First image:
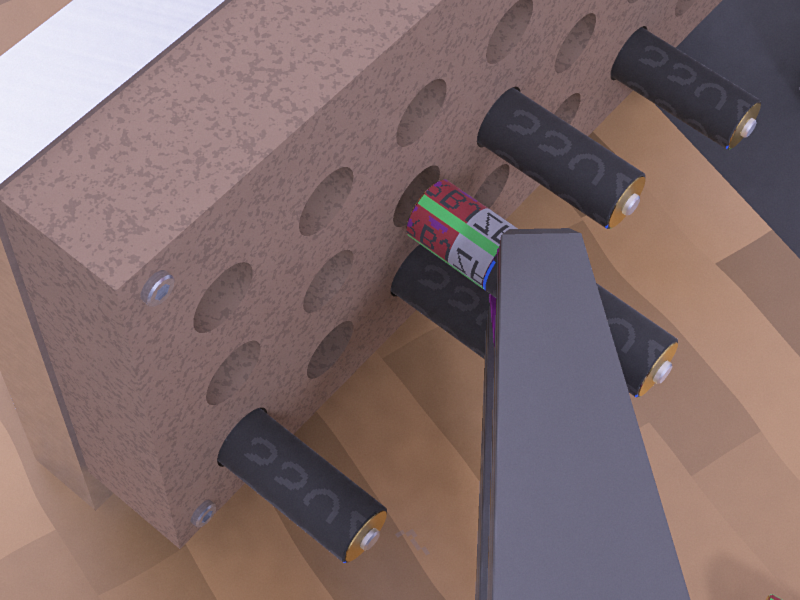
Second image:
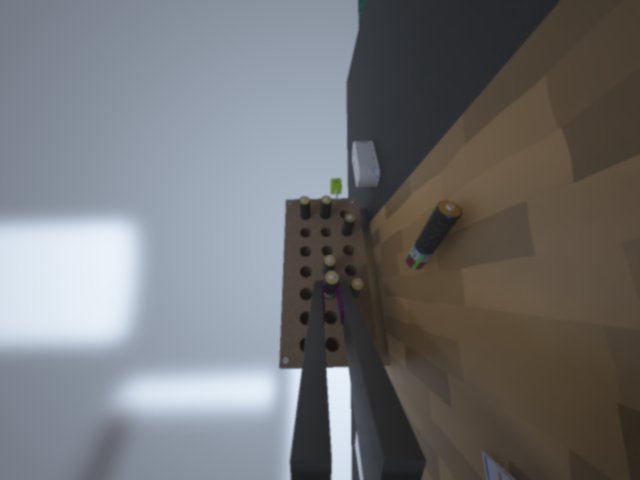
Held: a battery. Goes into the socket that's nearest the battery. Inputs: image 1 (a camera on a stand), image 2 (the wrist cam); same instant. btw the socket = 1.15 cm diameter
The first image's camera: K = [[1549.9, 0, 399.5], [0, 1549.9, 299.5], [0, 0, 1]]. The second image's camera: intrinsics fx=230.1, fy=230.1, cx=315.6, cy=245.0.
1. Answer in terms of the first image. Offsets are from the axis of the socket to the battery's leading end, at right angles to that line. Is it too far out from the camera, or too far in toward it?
Too far in toward the camera, 1.5 mm.
